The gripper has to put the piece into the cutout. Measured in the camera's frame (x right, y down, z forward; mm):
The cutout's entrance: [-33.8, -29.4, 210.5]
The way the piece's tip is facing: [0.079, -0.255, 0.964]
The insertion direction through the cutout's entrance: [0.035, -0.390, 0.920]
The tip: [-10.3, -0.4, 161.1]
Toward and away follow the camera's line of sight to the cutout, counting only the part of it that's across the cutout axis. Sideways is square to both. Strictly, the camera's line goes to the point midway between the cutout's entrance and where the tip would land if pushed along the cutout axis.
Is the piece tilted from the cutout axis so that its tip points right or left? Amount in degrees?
6 degrees right

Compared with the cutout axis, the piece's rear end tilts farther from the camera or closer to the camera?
closer

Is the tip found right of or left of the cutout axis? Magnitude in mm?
26.2 mm right
